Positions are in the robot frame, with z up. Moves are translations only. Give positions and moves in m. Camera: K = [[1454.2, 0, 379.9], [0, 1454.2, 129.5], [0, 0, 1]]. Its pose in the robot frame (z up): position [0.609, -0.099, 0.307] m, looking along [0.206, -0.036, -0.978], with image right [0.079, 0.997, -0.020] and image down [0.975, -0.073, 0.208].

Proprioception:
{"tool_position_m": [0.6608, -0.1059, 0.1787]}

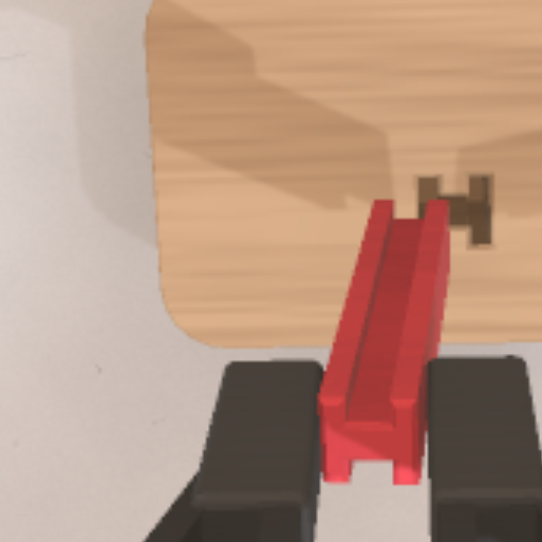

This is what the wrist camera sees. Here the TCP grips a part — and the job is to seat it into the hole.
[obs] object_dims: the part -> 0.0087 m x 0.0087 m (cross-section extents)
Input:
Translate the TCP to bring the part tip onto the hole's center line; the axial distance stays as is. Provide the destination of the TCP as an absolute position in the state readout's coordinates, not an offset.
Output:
[0.6615, -0.1007, 0.1787]

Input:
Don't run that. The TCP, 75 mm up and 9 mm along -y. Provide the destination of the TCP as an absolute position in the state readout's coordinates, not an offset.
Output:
[0.6608, -0.1149, 0.2537]
